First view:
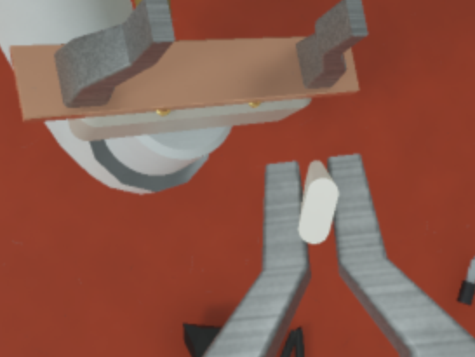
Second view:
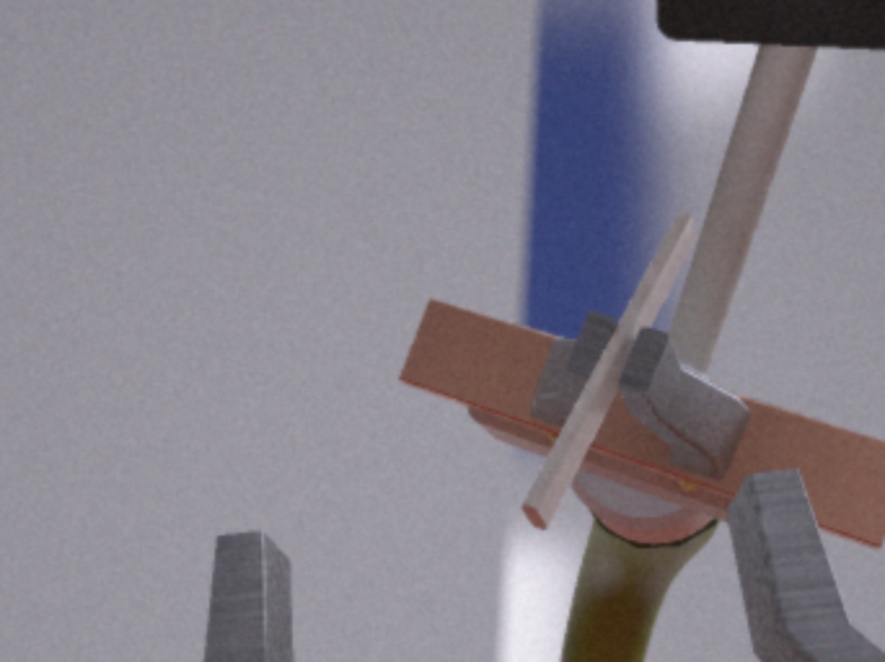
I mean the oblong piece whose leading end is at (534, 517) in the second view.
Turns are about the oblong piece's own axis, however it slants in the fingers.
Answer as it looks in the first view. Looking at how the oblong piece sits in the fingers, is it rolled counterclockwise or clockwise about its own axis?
Clockwise
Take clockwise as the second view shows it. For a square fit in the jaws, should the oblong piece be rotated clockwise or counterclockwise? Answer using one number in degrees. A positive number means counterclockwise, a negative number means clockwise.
-21
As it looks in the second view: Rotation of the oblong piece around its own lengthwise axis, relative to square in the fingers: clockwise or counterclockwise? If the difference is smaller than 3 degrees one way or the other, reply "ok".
Counterclockwise
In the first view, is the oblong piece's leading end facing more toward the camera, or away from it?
Away
